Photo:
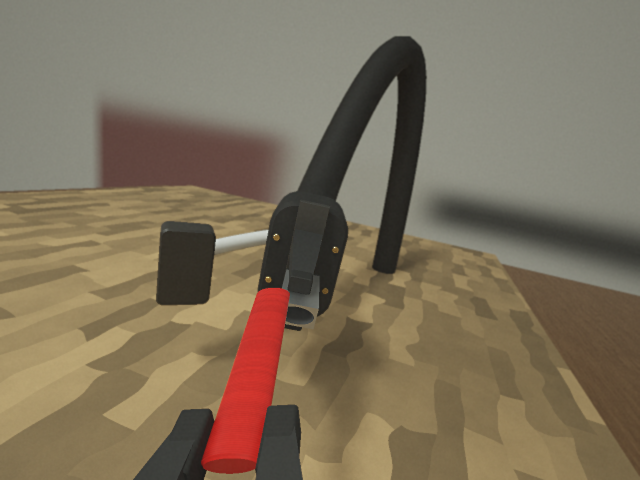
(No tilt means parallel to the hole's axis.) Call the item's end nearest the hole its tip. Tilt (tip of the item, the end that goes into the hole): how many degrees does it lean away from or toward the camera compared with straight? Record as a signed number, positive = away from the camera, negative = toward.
-4°
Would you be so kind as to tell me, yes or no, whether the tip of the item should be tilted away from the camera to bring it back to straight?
Yes
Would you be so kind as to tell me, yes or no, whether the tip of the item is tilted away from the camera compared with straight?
No
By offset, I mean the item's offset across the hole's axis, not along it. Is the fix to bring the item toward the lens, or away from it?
Away from the lens, 14.8 mm.
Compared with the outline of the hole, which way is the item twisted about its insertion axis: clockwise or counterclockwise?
It's twisted counterclockwise.
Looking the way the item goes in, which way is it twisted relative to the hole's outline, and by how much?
Counterclockwise, 16°
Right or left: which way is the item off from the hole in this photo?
It's off to the left.
